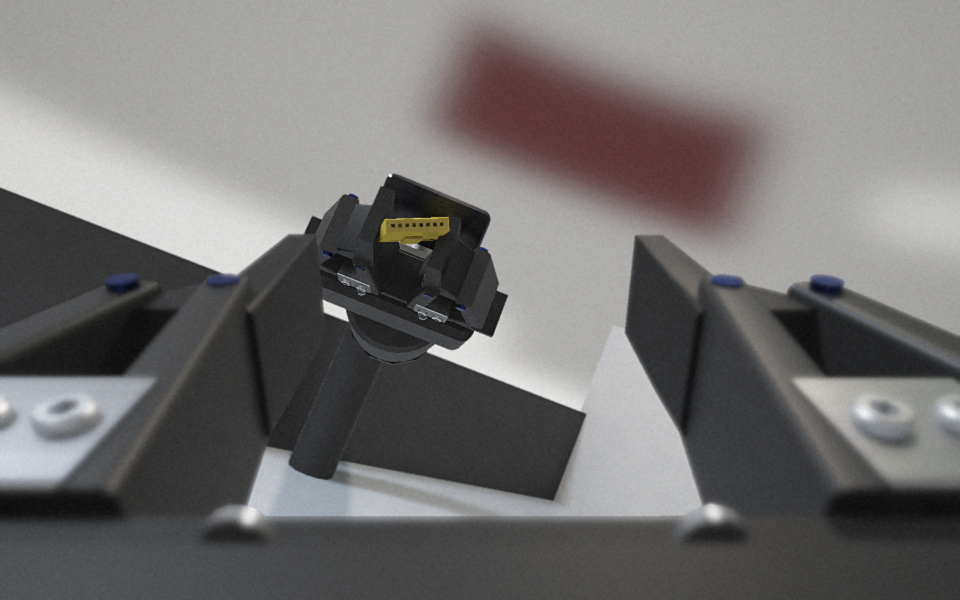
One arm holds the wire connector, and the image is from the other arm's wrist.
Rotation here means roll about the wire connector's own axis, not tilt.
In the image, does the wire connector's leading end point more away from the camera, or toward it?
toward
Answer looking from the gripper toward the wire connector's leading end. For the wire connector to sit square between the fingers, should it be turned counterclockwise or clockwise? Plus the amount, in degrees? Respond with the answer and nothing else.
counterclockwise, 26°
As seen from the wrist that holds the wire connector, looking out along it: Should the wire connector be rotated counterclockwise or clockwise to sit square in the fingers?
counterclockwise
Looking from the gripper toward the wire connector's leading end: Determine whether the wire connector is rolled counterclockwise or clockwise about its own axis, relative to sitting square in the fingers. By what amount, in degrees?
clockwise, 26°
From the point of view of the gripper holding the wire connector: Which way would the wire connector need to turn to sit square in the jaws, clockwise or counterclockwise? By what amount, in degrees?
counterclockwise, 26°
